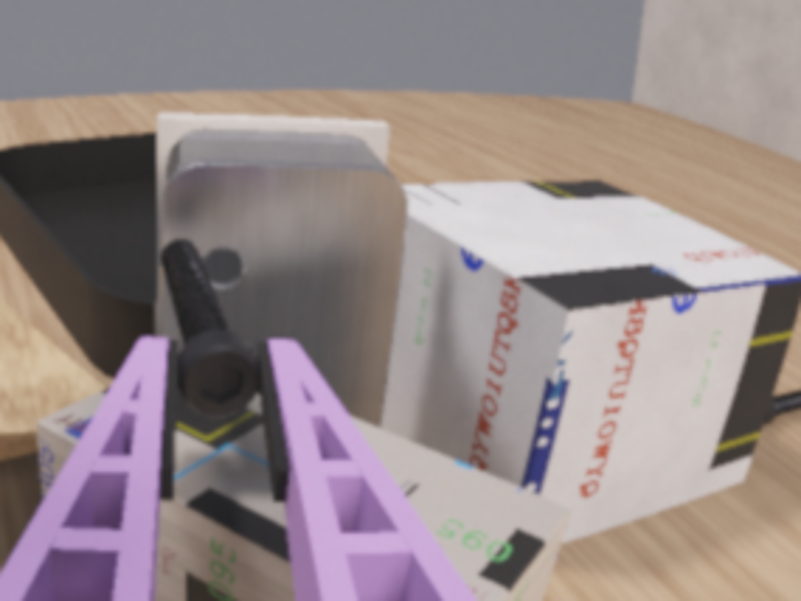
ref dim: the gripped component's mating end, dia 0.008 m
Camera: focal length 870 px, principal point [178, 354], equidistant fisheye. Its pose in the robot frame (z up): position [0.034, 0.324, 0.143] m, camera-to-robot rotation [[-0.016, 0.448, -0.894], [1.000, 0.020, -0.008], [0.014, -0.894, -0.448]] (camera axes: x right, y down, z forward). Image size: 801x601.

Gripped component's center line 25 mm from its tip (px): [196, 306]
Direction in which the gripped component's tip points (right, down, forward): [-0.12, -0.46, 0.88]
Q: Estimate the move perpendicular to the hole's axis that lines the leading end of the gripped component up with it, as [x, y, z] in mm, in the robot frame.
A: [0.0, 9.5, -7.6]
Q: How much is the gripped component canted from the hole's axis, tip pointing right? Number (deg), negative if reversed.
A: -8
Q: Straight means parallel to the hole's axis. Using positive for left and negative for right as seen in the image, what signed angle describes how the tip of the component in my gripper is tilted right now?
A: 8°
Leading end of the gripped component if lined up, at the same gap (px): [225, 291]
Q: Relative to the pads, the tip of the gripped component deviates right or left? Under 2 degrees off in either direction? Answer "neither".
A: Left
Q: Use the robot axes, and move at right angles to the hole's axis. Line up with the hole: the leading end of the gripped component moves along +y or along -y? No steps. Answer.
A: +y
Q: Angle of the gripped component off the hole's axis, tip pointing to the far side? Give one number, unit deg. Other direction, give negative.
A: -1
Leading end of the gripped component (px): [179, 255]
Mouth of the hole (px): [223, 267]
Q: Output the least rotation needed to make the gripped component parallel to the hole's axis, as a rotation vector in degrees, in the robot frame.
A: [0, -1, -8]
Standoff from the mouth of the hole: 13.9 mm
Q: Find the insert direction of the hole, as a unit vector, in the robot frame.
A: [-1.00, 0.00, 0.00]
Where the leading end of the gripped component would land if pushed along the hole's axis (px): [180, 233]
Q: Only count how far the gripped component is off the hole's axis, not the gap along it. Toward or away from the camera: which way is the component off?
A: Toward the camera
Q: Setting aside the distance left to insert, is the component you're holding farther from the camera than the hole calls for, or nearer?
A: Nearer
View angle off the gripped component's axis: 22 degrees
